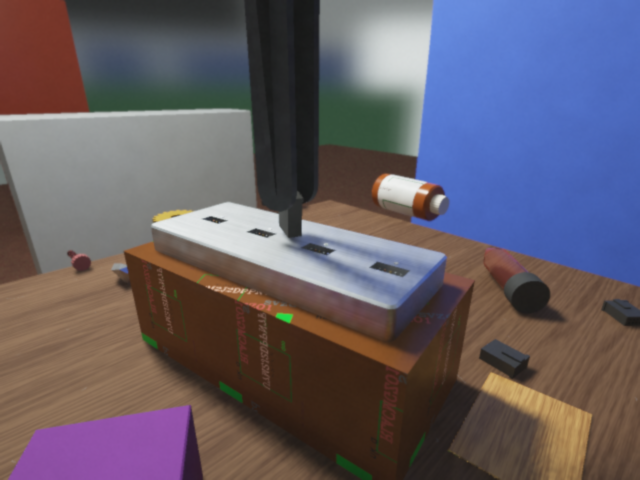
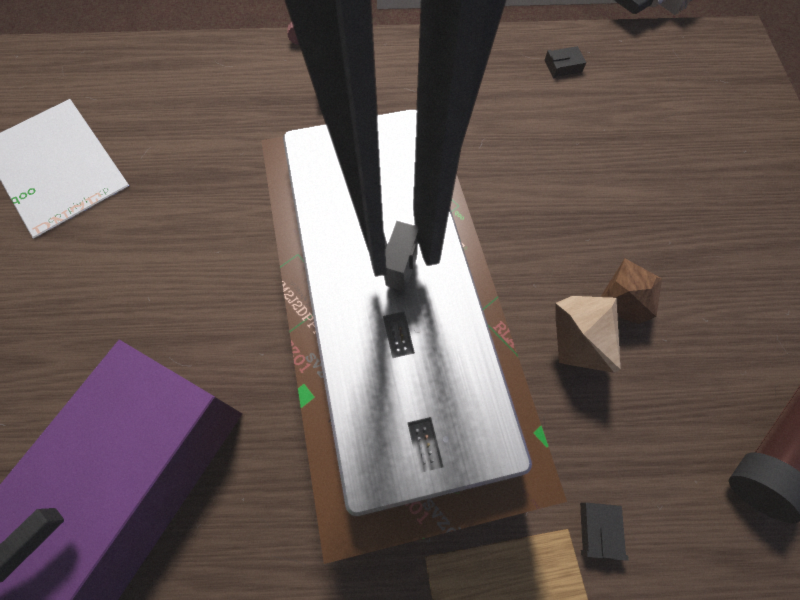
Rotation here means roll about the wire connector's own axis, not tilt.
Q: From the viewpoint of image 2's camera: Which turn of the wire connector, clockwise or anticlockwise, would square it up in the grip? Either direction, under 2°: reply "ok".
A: anticlockwise
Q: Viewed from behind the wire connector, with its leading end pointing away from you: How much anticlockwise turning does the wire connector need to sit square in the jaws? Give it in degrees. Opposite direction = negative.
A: 31
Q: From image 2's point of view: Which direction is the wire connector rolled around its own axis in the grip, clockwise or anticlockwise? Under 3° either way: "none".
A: clockwise
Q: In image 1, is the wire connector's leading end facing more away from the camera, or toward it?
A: away
